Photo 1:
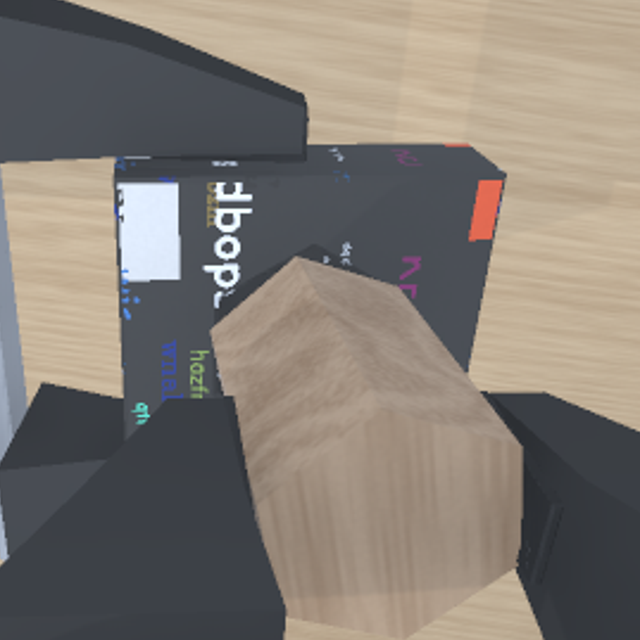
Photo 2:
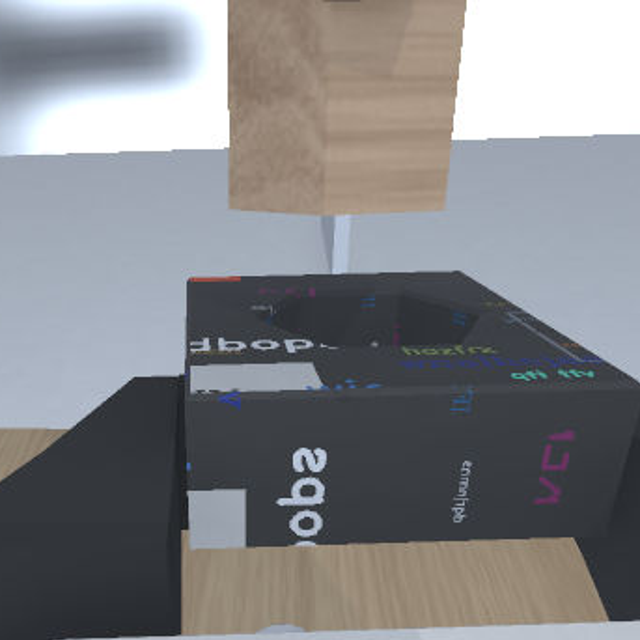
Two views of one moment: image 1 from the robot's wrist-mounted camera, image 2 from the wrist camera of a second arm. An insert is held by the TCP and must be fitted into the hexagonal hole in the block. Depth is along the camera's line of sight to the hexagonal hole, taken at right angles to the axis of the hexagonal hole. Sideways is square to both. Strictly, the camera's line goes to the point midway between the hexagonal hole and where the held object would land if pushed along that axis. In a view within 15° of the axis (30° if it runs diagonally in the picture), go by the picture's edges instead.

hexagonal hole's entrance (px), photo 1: [306, 348]
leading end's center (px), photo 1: [310, 357]
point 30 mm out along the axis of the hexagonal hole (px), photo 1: [342, 449]
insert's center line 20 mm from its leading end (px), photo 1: [345, 430]
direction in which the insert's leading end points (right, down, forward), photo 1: [-0.09, -0.55, 0.83]
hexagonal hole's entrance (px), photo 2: [370, 313]
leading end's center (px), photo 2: [339, 205]
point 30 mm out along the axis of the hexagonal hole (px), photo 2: [390, 71]
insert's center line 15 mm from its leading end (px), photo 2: [346, 72]
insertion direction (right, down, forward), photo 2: [0.02, 0.90, 0.44]
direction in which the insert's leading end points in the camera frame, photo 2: [0.02, 0.92, 0.40]
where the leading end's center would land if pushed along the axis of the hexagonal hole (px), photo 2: [332, 319]
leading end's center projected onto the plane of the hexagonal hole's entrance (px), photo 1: [295, 314]
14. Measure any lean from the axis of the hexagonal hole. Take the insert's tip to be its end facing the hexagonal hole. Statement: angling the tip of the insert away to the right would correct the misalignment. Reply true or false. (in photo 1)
true
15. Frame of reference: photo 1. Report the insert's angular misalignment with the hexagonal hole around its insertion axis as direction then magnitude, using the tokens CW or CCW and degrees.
CCW 11.8
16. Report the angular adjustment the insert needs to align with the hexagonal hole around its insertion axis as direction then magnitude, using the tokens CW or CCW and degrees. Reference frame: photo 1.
CW 11.8
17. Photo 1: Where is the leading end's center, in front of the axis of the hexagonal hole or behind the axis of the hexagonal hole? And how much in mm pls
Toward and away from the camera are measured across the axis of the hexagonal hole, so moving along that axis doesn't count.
6.0 mm in front
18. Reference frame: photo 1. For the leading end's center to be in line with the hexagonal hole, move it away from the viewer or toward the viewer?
away
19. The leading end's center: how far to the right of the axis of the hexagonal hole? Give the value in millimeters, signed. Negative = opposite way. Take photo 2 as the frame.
-5.1
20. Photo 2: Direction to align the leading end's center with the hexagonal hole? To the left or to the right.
right
